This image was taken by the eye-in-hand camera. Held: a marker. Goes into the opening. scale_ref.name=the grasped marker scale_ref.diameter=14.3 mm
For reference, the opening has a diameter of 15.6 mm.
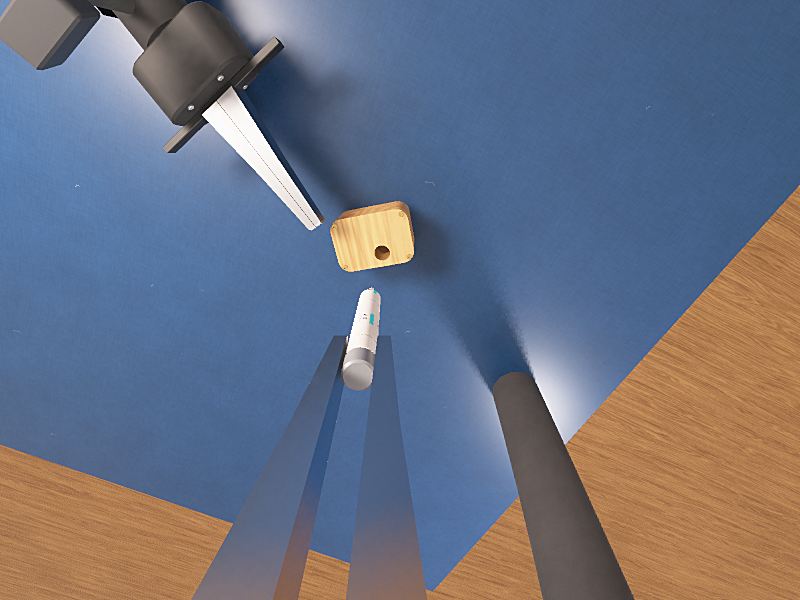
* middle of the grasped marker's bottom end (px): (371, 287)
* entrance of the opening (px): (382, 253)
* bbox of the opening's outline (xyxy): [374, 245, 390, 260]
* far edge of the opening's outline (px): (379, 260)
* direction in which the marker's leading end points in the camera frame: [-0.03, -0.29, 0.96]
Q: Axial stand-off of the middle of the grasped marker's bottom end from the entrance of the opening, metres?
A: Unclear from this far: about 0.0820 to 0.1200 m. A closer look would settle it.
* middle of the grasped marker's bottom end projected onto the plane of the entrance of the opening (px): (382, 254)
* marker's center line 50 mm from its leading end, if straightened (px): (363, 317)
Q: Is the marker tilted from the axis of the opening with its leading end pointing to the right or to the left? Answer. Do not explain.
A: left
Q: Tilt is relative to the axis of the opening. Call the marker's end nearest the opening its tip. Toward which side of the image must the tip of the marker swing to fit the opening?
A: Right
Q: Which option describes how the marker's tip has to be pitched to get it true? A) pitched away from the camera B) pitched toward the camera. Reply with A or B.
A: B
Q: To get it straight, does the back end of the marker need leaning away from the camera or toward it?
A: Away from the camera
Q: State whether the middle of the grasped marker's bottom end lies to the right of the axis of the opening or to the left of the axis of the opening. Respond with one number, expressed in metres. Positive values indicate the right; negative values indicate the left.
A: 0.0004
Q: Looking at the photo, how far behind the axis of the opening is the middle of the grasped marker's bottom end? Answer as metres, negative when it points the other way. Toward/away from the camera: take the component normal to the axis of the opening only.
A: 0.0013
